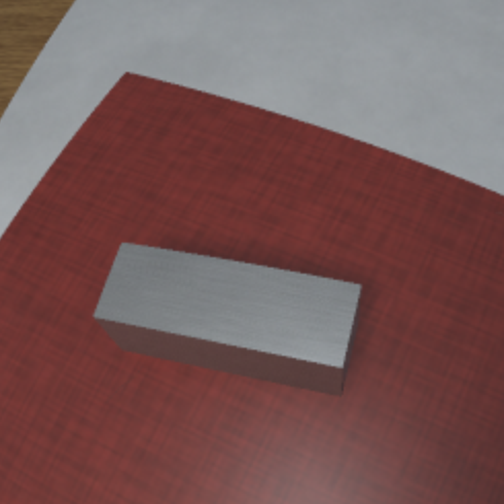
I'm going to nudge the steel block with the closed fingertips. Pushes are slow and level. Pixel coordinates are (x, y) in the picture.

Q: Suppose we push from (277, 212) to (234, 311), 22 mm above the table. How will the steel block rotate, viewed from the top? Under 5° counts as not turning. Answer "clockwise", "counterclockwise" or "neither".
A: neither
